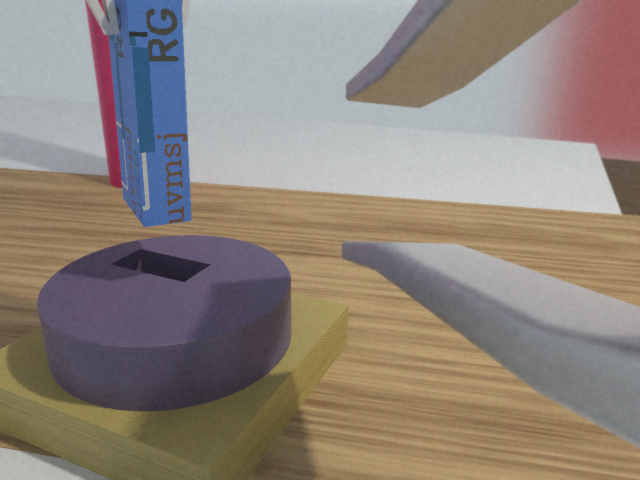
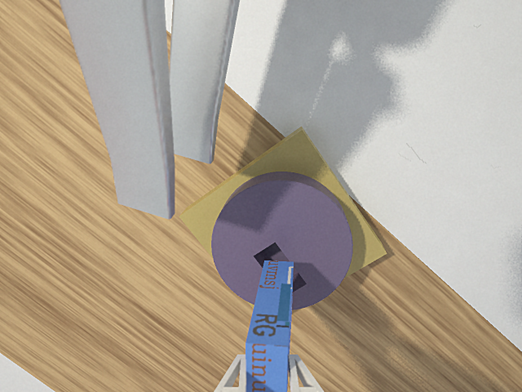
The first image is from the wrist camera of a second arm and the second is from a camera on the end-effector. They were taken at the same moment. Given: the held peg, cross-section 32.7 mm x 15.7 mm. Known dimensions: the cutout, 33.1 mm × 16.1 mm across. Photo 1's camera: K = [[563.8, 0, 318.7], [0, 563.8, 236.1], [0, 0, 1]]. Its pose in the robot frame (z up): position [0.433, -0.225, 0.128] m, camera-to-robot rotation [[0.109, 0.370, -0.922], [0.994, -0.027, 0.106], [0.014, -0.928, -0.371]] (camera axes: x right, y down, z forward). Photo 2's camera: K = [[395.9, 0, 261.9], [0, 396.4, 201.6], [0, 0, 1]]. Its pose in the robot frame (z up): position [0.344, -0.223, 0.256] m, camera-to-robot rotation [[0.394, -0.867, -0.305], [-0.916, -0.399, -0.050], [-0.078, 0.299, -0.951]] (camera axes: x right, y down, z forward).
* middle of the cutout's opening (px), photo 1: (160, 264)
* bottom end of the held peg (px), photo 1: (155, 209)
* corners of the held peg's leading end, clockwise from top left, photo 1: (123, 198), (165, 194), (191, 220), (144, 227)
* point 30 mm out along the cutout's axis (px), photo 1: (153, 185)
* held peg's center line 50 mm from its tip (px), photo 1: (145, 61)
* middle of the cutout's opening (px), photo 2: (280, 270)
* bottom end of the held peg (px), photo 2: (278, 288)
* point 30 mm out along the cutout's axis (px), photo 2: (278, 296)
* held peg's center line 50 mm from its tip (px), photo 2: (270, 346)
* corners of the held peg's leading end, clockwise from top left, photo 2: (264, 260), (293, 261), (291, 315), (263, 313)
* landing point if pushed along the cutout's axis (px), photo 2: (279, 270)
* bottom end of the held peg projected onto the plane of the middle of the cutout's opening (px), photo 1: (161, 264)
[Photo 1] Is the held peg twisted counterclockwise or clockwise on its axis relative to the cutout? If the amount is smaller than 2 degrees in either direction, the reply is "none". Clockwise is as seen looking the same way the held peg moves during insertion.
clockwise
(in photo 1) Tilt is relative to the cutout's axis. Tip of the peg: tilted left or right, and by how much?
Left by 2°
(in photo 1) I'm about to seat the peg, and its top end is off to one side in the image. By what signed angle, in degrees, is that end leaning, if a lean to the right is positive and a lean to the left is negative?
2°
